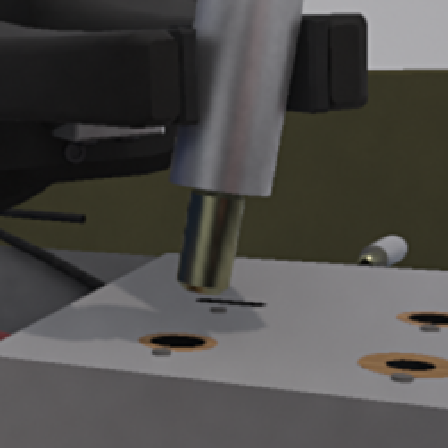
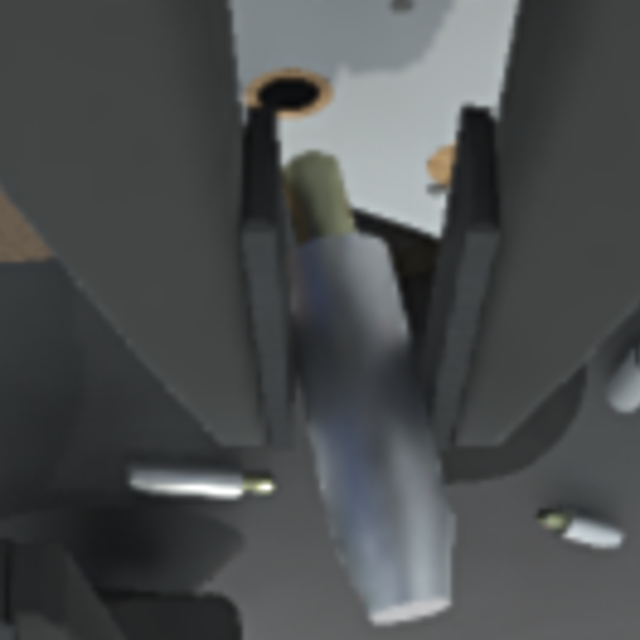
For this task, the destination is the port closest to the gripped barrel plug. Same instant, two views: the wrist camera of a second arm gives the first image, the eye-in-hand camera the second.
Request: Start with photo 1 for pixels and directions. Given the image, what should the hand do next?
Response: Swing the gripped barrel plug's back end 7.9° left and 2.6° toward the camera, pivoting on its tip. Shift the gripped barrel plug 2 mm left and 2 mm away from the camera. Then push it straight in.
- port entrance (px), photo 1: [177, 341]
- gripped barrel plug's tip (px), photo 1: [201, 290]
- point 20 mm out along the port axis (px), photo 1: [181, 157]
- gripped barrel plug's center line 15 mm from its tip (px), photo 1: [225, 149]
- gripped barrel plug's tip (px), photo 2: [308, 162]
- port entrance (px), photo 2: [288, 94]
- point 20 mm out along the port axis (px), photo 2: [298, 279]
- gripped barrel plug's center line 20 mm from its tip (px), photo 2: [352, 351]
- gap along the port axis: 6 mm
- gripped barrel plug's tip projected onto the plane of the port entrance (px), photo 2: [305, 109]
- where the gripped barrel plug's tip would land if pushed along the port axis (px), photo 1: [200, 347]
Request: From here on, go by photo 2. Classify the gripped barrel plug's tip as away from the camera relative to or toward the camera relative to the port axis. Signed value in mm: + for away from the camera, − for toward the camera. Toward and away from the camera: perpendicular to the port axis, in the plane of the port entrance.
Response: +3
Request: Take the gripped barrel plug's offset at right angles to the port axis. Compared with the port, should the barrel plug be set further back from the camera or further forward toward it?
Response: Further forward
